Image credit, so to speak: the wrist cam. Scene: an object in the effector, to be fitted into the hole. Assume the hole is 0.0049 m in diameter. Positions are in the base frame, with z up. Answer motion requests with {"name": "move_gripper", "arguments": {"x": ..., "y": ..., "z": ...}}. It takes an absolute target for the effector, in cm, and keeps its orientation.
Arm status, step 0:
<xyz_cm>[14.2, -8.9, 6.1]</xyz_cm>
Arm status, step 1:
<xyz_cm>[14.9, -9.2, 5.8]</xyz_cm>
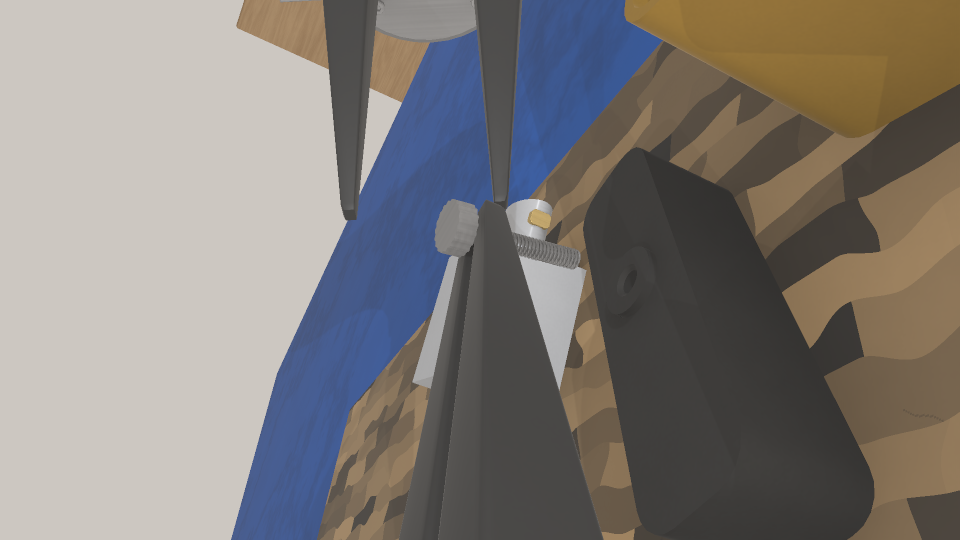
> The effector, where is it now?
[14.9, -9.2, 5.8]
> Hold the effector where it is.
{"name": "move_gripper", "arguments": {"x": 14.9, "y": -9.2, "z": 5.8}}
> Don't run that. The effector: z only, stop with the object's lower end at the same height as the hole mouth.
{"name": "move_gripper", "arguments": {"x": 14.9, "y": -9.2, "z": 4.6}}
